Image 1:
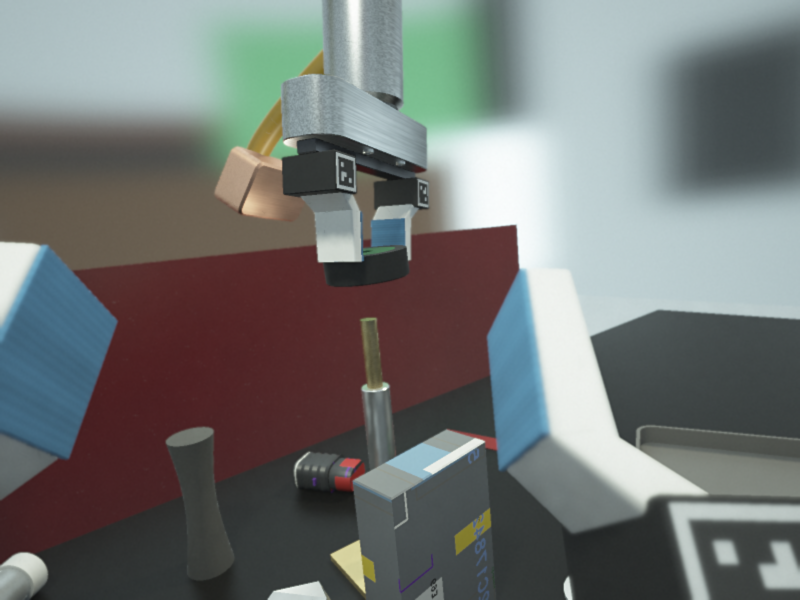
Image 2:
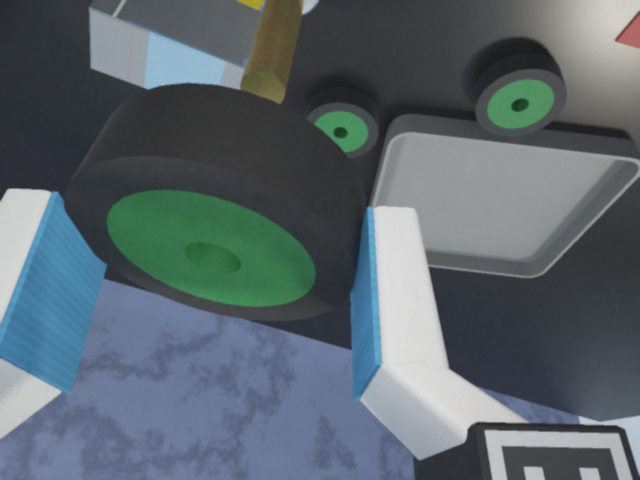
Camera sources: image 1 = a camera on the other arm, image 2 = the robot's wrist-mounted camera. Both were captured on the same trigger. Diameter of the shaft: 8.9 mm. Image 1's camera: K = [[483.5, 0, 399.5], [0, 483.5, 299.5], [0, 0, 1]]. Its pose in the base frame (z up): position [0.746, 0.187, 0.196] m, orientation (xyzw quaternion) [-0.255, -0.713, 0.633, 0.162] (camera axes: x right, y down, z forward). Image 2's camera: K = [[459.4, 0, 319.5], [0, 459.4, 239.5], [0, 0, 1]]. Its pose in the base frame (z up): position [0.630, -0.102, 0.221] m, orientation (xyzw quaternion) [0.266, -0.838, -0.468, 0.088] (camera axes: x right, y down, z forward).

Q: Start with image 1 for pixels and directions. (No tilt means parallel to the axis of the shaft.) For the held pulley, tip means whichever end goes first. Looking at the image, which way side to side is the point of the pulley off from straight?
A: Right
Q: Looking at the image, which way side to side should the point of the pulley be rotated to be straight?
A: Left
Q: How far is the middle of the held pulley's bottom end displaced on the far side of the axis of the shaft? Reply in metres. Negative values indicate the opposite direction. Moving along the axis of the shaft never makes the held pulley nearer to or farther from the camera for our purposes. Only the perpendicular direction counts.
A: -0.0022
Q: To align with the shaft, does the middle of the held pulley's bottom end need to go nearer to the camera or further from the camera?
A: further
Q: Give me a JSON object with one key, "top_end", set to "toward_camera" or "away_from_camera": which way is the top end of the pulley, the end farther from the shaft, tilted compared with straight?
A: {"top_end": "toward_camera"}
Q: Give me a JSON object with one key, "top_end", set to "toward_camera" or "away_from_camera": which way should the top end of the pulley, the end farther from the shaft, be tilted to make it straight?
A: {"top_end": "away_from_camera"}
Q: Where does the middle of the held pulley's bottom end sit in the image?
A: (368, 278)
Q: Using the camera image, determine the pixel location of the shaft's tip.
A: (368, 319)
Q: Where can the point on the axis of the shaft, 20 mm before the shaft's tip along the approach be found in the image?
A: (364, 283)
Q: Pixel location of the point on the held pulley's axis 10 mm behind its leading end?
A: (365, 260)
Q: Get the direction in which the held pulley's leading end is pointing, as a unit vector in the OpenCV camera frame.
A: [0.12, 0.97, 0.21]
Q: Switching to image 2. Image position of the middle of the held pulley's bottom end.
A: (237, 189)
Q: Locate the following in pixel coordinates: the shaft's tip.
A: (262, 90)
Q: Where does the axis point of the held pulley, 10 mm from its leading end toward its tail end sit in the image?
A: (221, 235)
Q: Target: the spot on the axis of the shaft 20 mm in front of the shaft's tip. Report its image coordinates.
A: (243, 165)
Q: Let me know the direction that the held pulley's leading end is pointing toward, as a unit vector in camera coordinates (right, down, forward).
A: [0.17, -0.82, 0.55]
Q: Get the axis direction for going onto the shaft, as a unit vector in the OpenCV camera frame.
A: [0.10, -0.83, 0.55]
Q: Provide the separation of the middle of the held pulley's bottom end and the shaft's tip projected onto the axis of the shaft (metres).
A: 0.0229 m
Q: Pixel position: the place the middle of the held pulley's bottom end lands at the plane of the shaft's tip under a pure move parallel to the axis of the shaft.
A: (259, 102)
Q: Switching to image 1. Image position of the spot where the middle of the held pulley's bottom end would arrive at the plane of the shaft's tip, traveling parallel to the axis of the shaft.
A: (372, 319)
